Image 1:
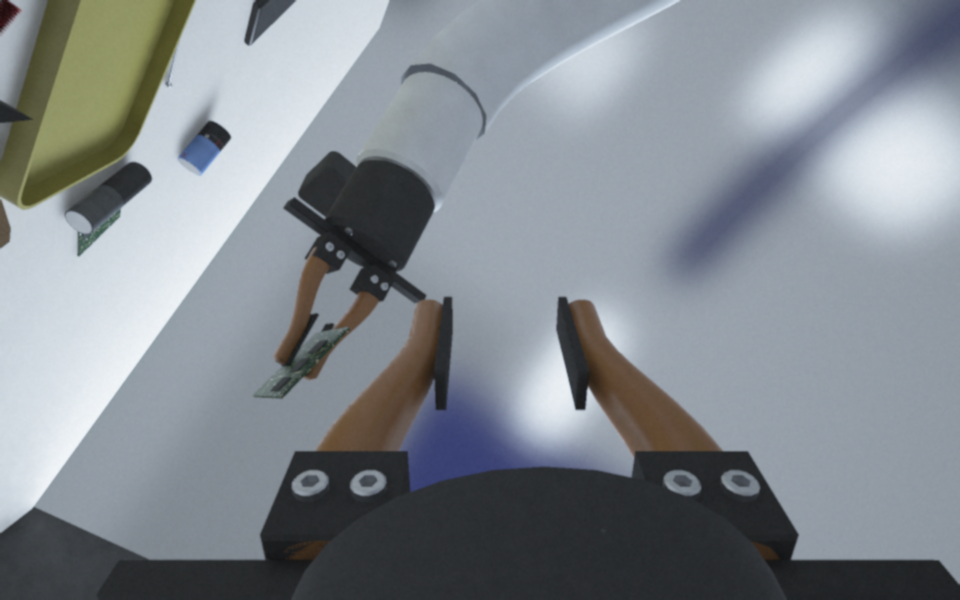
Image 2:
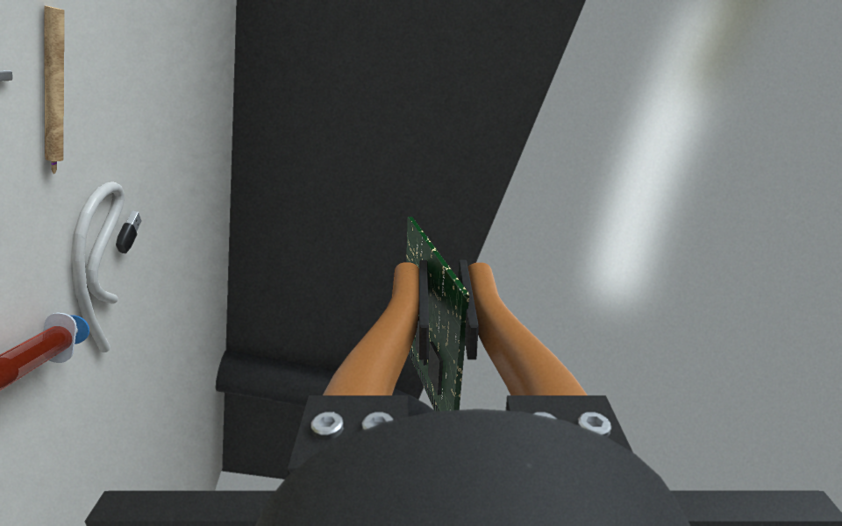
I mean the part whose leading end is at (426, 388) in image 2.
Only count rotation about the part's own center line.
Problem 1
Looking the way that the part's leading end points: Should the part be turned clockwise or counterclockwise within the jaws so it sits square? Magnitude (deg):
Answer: clockwise, 16°
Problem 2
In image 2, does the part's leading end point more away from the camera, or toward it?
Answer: away
